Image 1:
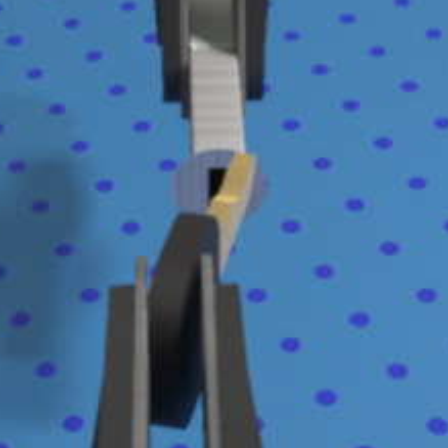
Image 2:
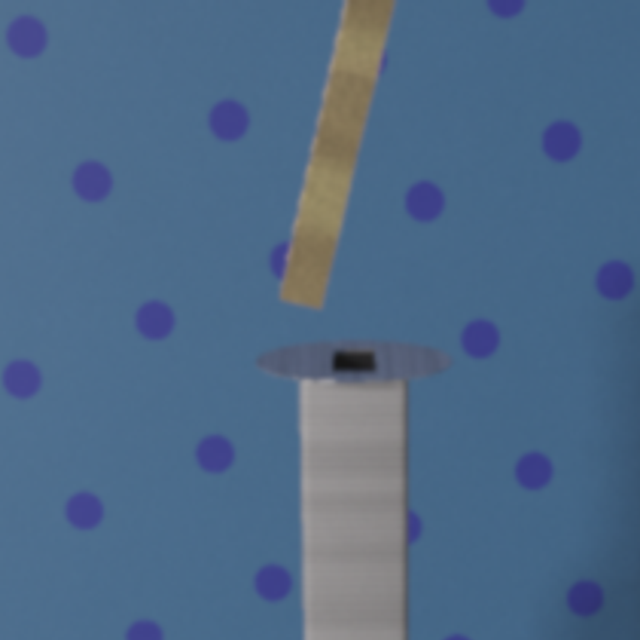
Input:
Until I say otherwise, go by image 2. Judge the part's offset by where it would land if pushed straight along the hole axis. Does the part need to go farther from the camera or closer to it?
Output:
Farther from the camera, by 8 mm.
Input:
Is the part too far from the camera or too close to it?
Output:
Too close to the camera, by 8 mm.
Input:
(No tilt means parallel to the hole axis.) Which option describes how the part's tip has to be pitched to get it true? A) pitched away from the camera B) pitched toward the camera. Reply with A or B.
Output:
B
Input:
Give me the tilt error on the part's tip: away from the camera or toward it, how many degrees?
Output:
Away from the camera, 7°
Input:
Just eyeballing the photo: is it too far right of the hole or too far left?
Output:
It's too far left.
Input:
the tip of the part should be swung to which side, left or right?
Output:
right
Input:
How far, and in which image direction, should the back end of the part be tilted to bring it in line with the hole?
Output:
14° to the left
